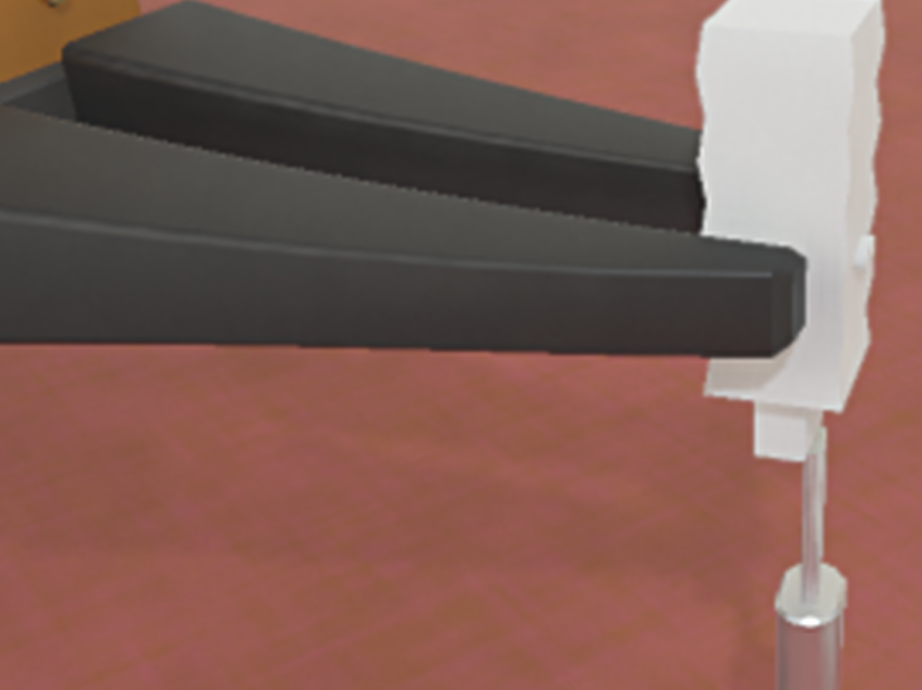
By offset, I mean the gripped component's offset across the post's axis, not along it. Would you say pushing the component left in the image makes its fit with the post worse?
Yes
